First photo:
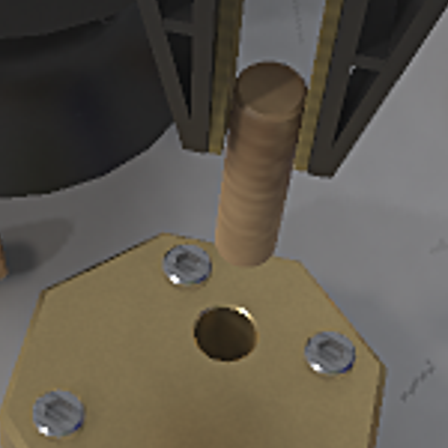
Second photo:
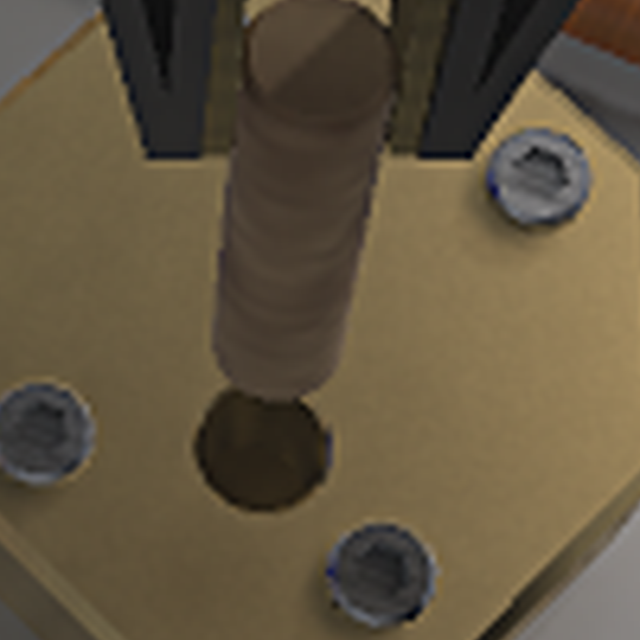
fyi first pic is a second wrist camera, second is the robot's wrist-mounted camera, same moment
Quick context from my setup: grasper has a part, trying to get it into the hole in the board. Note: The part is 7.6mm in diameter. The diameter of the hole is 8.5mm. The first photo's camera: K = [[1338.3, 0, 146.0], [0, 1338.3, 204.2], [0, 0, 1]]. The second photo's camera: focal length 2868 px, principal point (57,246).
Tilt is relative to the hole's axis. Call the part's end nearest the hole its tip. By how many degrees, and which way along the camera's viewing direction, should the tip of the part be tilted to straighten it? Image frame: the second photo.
6.5° away from the camera
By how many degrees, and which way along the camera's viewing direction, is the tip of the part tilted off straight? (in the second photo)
6.5° toward the camera
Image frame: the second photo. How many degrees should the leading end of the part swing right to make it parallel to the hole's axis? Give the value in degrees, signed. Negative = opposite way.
-2.2
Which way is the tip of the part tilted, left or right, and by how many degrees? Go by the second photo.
Right, 2.2 degrees
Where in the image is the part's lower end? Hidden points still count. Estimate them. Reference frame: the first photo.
(245,242)
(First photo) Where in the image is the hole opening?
(225,332)
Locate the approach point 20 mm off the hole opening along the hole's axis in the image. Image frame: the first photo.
(238,248)
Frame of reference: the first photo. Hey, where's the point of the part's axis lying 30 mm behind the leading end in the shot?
(268,104)
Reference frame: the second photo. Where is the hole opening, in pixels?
(262,447)
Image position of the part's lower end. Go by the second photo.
(276,343)
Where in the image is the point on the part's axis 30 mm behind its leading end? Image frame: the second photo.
(314,84)
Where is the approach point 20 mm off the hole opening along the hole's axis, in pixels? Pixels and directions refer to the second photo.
(285,355)
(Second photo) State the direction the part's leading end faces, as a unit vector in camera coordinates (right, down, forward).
[0.01, 0.44, 0.90]
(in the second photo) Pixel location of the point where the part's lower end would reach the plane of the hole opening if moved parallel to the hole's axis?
(252,445)
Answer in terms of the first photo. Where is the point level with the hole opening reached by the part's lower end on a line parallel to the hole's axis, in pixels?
(230,334)
